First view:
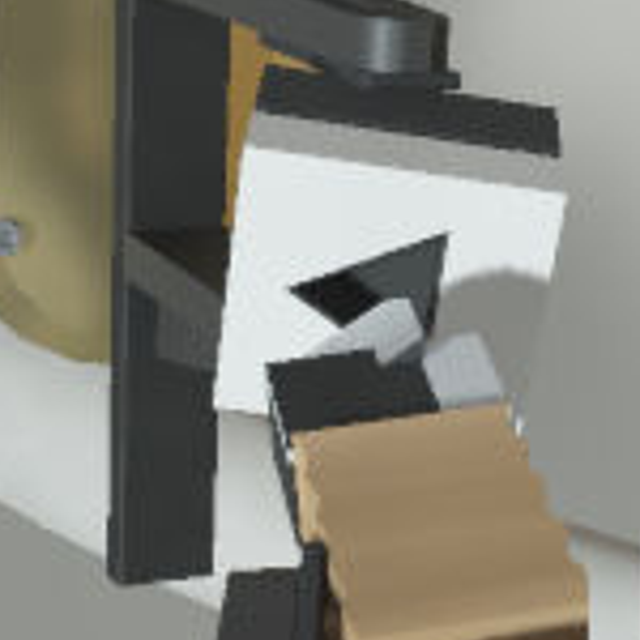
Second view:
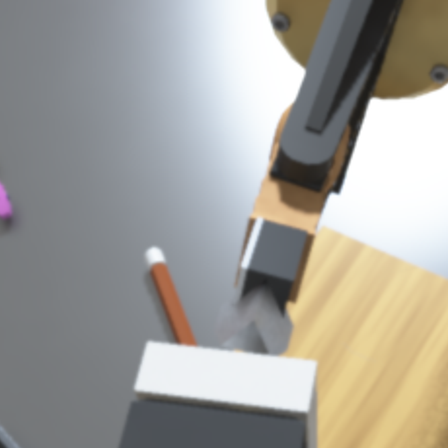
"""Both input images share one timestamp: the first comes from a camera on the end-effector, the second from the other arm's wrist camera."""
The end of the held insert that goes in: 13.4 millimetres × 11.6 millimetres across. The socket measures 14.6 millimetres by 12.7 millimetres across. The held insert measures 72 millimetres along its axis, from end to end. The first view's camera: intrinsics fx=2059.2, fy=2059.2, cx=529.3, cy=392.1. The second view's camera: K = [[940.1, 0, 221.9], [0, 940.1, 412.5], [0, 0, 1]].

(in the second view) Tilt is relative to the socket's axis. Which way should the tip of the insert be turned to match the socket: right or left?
Right
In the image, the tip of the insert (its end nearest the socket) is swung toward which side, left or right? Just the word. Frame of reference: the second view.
left
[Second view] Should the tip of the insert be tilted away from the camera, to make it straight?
Yes
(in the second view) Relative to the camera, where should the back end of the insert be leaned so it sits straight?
Toward the camera
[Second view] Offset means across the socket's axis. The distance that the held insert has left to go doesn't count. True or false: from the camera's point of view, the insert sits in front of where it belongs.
True
